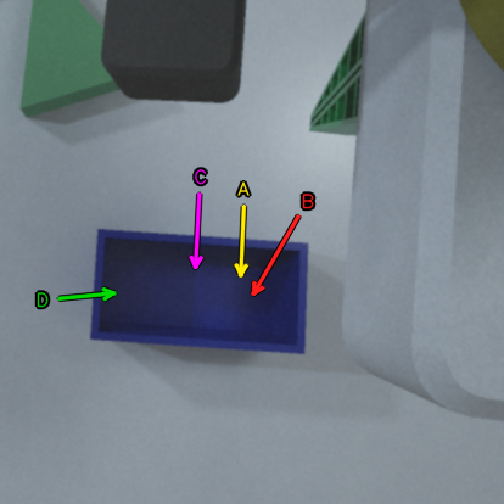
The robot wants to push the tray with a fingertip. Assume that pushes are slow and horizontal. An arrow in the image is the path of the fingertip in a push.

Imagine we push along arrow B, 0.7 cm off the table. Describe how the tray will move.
It slides, and turns clockwise by about 30° (seen from above).
